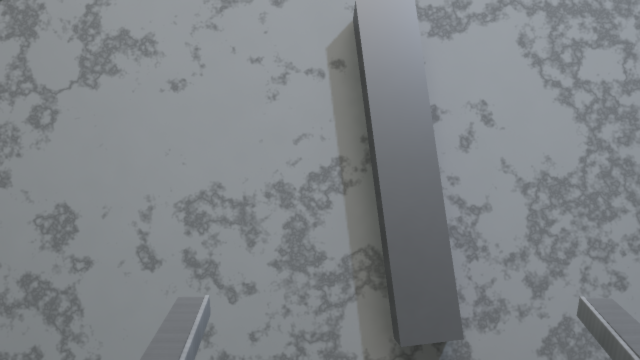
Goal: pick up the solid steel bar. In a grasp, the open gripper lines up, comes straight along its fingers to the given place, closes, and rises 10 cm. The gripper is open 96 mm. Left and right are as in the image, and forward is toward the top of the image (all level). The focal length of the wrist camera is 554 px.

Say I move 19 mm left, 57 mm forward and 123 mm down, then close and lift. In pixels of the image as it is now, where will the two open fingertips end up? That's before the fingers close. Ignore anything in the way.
(223, 163) and (417, 164)

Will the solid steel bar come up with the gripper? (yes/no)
no
